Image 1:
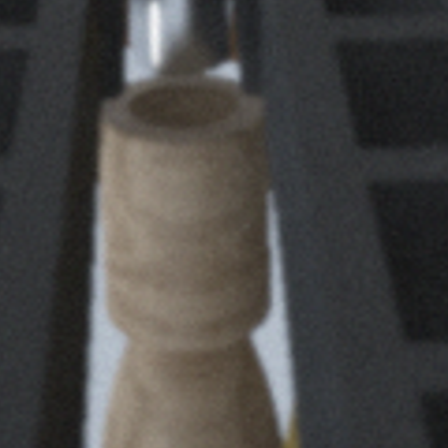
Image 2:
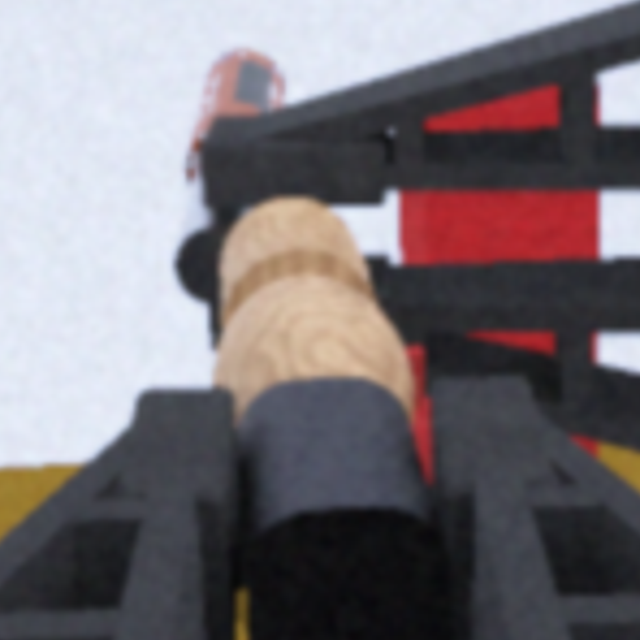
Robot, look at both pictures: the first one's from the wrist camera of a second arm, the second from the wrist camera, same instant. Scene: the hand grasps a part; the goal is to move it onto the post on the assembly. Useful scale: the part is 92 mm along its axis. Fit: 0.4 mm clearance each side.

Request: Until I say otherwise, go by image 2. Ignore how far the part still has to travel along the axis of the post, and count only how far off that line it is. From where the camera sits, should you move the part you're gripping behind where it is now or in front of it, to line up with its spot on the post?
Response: Behind

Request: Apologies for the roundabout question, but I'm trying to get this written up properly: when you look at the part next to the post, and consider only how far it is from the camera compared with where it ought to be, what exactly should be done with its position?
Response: Move it farther from the camera

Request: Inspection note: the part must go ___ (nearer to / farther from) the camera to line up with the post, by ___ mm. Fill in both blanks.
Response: Farther from, 1.2 mm

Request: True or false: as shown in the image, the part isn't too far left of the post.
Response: True

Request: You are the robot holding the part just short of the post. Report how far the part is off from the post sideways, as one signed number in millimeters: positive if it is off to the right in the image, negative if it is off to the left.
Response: +9.0 mm

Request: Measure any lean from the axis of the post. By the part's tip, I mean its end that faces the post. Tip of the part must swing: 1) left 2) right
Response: 2

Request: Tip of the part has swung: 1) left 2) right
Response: 1

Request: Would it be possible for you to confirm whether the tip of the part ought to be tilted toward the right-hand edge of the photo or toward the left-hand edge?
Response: It ought to be tilted toward the right-hand edge.
